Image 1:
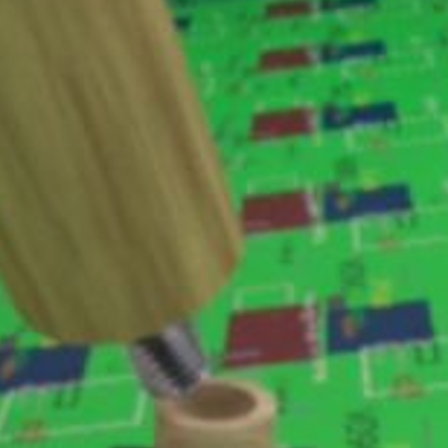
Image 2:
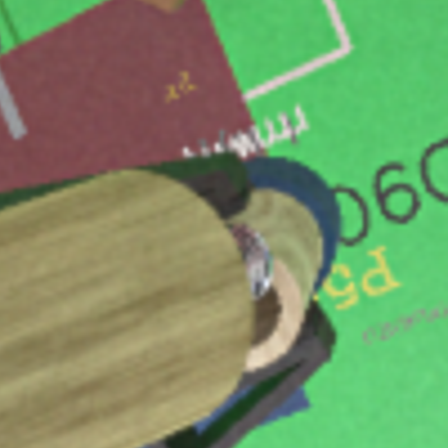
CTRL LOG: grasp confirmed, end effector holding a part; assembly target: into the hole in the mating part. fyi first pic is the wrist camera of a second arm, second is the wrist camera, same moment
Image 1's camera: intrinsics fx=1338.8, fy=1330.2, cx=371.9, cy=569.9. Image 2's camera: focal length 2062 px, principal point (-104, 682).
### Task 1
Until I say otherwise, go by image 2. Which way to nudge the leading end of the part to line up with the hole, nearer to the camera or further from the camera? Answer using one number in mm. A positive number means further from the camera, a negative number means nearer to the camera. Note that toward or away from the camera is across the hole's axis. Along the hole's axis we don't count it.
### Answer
7

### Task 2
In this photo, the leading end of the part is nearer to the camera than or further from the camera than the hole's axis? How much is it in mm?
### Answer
7 mm nearer

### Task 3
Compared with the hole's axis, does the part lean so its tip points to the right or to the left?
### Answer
Right

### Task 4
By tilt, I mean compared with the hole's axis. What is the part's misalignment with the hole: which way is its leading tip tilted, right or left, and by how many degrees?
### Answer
Right, 25 degrees
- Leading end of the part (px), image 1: (174, 374)
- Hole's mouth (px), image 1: (215, 401)
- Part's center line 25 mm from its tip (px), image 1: (113, 230)
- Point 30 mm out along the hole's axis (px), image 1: (217, 181)
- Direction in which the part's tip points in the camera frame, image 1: [0.18, 0.58, 0.79]
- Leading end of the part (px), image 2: (240, 262)
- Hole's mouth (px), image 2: (235, 308)
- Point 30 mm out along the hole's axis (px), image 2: (195, 406)
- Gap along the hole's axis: 2 mm
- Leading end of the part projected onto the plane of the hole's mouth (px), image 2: (242, 256)
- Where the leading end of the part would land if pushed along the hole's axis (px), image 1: (174, 387)
